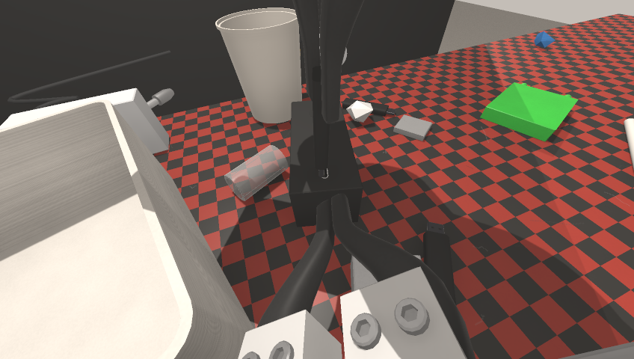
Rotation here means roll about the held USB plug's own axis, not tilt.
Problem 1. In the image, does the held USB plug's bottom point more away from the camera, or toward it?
away
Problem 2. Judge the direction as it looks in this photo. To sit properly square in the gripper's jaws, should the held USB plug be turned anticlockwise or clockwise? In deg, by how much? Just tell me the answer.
anticlockwise, 19°
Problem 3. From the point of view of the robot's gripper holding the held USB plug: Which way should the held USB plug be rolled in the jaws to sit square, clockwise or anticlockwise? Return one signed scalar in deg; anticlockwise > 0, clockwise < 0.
19
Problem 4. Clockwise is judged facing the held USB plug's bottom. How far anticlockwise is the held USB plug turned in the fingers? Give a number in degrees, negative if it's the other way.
19
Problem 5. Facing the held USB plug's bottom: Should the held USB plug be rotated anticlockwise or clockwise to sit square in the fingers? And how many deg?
clockwise, 19°
